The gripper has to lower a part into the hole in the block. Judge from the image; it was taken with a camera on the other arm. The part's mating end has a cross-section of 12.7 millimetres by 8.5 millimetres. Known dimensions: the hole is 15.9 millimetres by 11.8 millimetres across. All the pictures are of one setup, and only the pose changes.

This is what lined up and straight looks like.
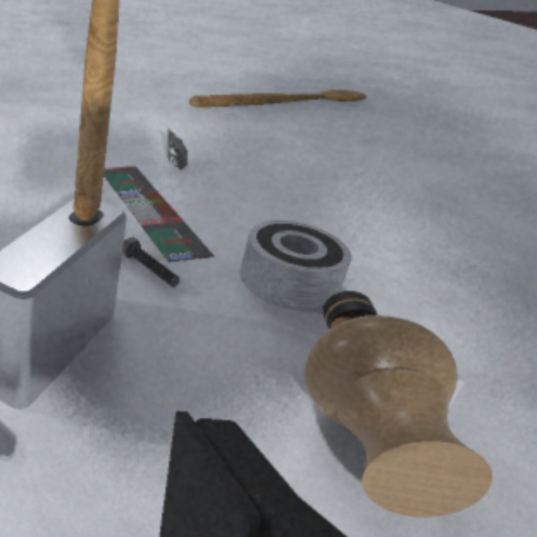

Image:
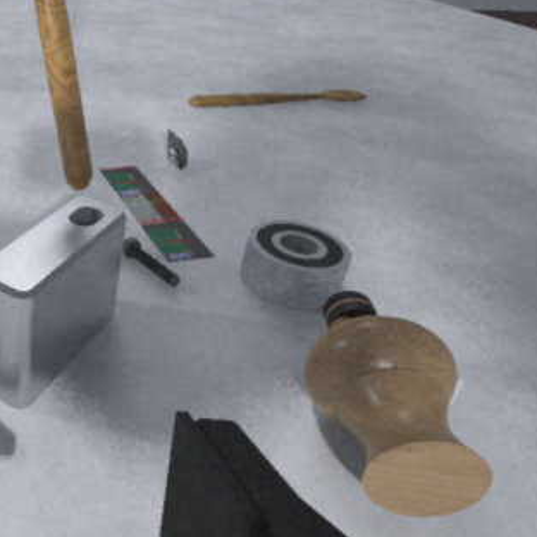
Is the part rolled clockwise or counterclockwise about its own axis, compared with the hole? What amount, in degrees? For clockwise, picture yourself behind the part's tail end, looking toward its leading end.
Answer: 0.0 deg
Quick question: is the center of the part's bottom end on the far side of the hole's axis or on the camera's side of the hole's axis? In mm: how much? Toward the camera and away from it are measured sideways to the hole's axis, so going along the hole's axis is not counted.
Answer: far side, 3.3 mm
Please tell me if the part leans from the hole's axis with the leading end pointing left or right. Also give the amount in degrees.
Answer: right, 13.5 deg
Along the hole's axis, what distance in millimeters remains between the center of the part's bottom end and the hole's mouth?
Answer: 10.8 mm

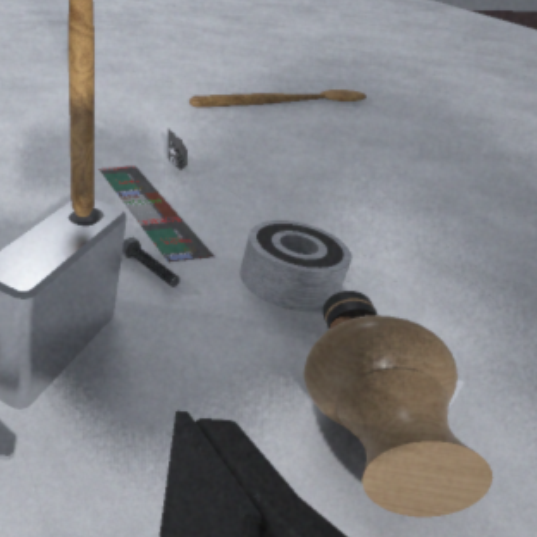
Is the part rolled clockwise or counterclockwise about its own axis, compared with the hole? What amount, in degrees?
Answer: counterclockwise, 30.8 deg
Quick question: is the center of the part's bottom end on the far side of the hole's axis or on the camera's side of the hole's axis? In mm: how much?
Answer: camera's side, 7.7 mm
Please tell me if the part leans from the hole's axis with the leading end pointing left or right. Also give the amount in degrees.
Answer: right, 4.8 deg
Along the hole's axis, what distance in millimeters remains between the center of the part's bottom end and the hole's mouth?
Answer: 6.2 mm

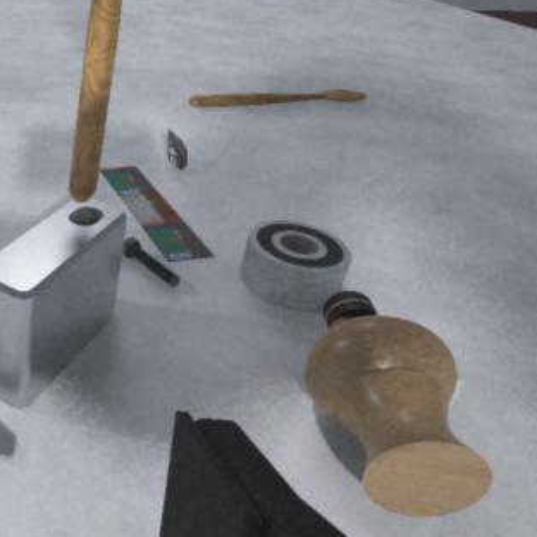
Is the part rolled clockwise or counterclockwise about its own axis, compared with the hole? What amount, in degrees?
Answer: clockwise, 0.1 deg
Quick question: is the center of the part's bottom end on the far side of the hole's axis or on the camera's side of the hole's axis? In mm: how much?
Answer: camera's side, 4.5 mm
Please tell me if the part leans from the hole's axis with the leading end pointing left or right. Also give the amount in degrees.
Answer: left, 2.3 deg
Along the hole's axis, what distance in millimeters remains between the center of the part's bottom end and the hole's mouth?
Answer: 9.8 mm

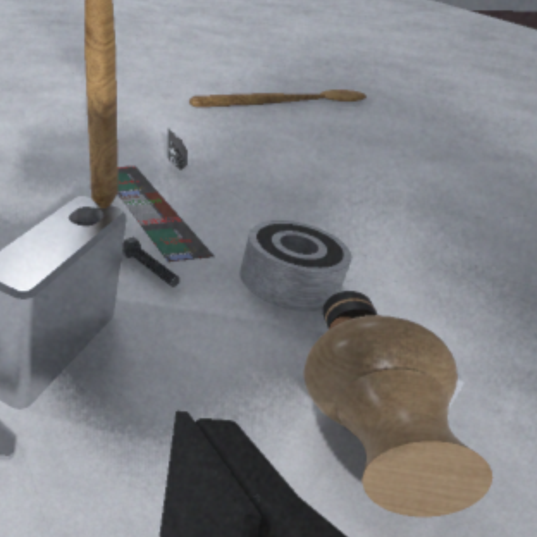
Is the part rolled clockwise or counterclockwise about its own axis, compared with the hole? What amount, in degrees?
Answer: clockwise, 1.5 deg
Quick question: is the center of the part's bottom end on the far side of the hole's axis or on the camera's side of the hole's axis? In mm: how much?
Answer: far side, 10.9 mm
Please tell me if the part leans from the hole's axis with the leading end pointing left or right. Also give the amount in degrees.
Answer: right, 6.6 deg
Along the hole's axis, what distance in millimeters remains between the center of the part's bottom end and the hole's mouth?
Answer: 0.8 mm

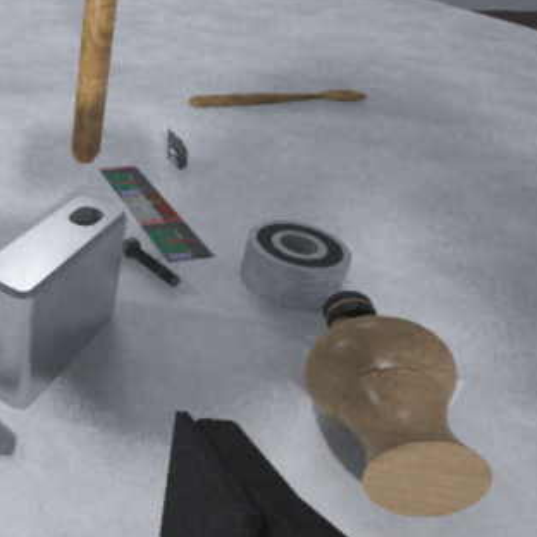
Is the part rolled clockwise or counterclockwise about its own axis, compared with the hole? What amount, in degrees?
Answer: clockwise, 1.3 deg
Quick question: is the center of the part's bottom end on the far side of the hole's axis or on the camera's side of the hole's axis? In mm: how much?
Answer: camera's side, 4.2 mm
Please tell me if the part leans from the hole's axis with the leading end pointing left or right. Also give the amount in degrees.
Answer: left, 1.0 deg
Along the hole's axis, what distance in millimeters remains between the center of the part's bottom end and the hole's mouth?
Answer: 25.3 mm

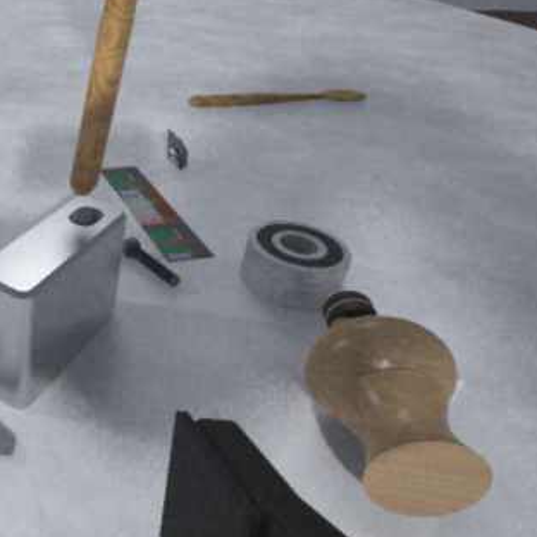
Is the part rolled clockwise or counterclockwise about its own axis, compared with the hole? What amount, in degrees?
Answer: clockwise, 4.6 deg
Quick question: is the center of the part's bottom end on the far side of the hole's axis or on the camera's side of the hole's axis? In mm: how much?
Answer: camera's side, 1.9 mm
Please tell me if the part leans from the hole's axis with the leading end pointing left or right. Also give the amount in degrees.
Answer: left, 6.1 deg
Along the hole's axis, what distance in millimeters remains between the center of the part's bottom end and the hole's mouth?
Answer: 11.2 mm

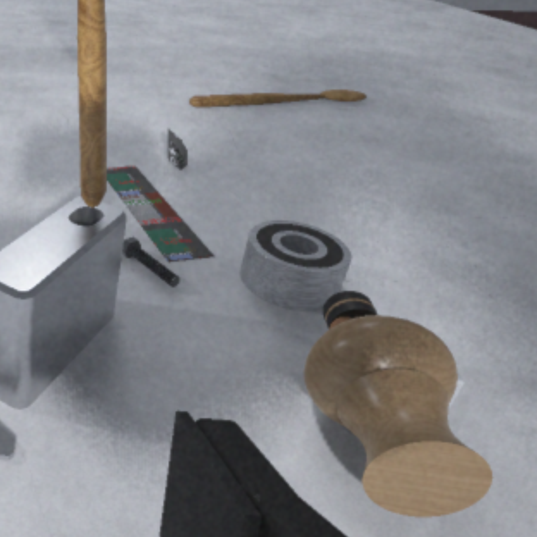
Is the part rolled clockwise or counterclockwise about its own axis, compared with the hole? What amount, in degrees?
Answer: counterclockwise, 12.5 deg
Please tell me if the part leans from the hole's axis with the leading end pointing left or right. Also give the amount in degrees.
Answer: right, 5.6 deg
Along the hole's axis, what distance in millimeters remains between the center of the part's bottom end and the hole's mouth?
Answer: 6.2 mm
